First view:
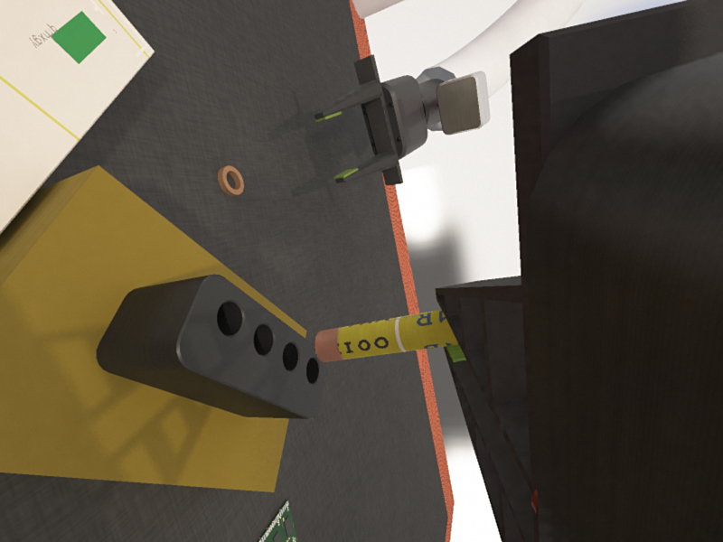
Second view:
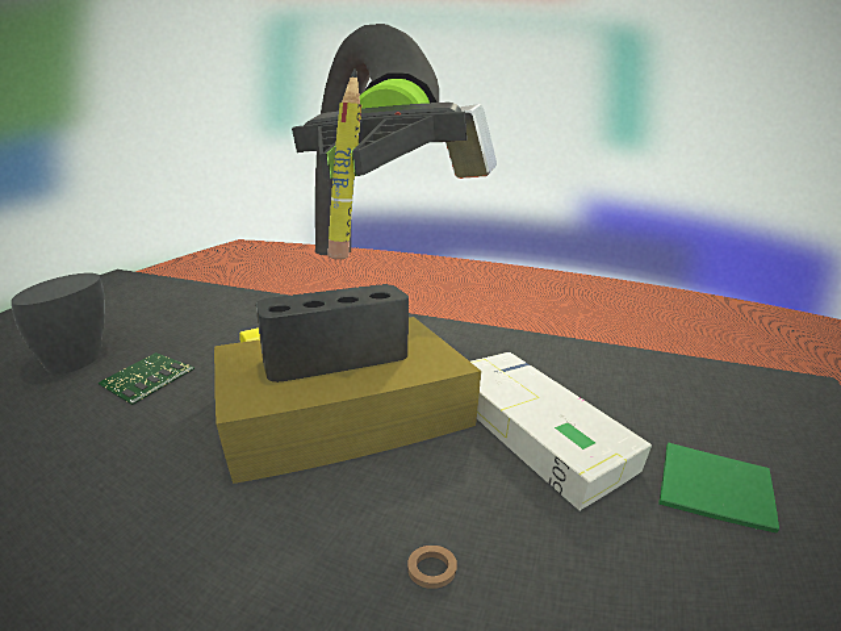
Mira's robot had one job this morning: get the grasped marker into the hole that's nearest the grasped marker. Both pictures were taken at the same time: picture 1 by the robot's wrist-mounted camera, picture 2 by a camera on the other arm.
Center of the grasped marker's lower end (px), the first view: x=321, y=346
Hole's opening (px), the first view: x=264, y=339
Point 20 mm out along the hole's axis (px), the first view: x=304, y=336
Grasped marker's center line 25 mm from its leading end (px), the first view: x=376, y=338
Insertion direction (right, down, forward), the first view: [-0.92, 0.14, 0.37]
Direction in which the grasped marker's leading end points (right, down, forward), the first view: [-0.89, 0.22, 0.40]
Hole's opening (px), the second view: x=347, y=299
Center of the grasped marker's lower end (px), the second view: x=338, y=257
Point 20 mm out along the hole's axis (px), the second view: x=346, y=268
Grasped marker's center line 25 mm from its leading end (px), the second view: x=340, y=216
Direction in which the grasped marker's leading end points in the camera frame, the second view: [-0.11, 0.92, 0.37]
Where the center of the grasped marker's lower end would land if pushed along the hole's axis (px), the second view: x=339, y=298
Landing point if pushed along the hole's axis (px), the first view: x=269, y=349
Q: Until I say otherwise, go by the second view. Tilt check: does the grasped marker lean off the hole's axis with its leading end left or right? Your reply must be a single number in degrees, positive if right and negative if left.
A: -5
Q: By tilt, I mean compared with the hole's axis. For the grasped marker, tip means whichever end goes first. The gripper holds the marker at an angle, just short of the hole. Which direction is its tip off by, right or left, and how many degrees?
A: Left, 5 degrees
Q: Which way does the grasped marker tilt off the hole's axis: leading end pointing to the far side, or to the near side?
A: Far side
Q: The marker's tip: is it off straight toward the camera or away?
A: Away, by 2°.
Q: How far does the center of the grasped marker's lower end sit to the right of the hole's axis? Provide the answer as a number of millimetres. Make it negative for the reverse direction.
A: -5.0
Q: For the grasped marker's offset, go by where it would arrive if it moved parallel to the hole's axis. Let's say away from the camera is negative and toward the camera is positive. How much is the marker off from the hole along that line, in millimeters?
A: -1.8 mm
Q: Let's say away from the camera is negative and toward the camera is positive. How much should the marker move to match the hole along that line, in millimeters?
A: +1.8 mm
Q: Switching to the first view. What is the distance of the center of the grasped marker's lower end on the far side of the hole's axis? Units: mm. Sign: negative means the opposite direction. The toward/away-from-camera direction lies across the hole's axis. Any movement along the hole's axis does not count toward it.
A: 2.7
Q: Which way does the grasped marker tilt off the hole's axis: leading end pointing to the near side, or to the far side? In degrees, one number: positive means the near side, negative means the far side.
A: -3
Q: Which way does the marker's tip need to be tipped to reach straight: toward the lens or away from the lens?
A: Toward the lens, by 3°.
